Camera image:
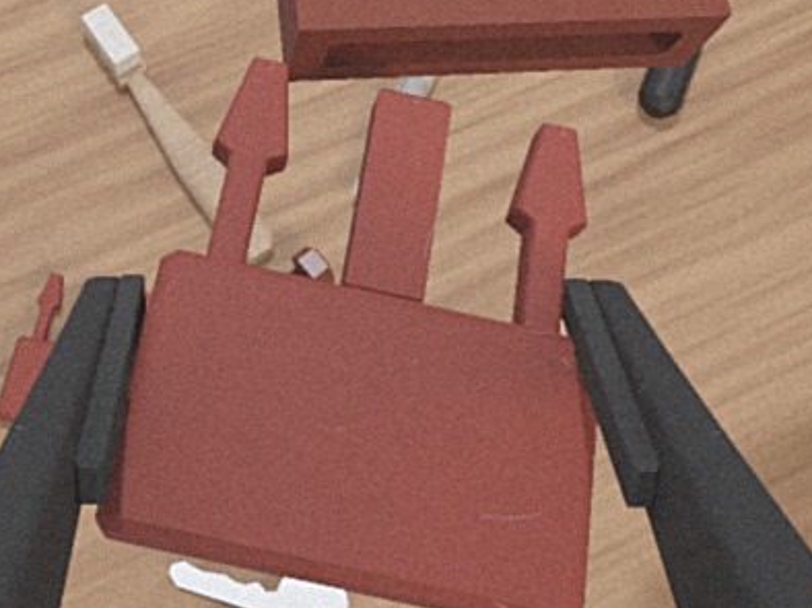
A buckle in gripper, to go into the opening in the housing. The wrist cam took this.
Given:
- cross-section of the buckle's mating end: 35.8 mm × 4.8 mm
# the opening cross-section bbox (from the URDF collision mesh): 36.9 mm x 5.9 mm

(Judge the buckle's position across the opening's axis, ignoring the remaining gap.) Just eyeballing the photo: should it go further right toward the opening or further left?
It should go further right.
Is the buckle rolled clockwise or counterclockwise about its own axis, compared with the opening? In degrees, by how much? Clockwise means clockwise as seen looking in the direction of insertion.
0 degrees
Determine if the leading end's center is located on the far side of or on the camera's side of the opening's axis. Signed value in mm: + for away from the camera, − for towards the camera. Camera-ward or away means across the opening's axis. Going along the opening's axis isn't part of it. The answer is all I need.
-3.9
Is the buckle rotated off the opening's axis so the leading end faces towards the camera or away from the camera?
Away
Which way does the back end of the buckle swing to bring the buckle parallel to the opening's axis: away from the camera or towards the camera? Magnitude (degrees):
Away, 8 degrees
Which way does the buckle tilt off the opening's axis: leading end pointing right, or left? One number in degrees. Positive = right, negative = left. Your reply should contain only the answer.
+15
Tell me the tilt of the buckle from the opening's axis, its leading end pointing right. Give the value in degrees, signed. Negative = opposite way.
+15
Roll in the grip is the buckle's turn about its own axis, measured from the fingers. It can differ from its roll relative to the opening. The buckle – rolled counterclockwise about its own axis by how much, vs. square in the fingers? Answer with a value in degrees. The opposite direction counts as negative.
-7
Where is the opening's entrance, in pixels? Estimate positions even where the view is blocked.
[504, 49]
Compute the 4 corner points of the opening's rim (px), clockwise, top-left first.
[329, 44], [686, 31], [665, 54], [321, 68]
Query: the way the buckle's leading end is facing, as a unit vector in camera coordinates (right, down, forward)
[0.18, -0.85, 0.49]
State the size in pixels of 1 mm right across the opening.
9.9
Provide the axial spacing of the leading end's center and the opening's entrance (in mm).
5.8 mm
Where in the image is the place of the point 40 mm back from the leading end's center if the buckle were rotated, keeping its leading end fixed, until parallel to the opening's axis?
[473, 543]
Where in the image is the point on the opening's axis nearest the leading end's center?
[513, 102]
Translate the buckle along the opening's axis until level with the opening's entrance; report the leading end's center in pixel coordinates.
[404, 49]
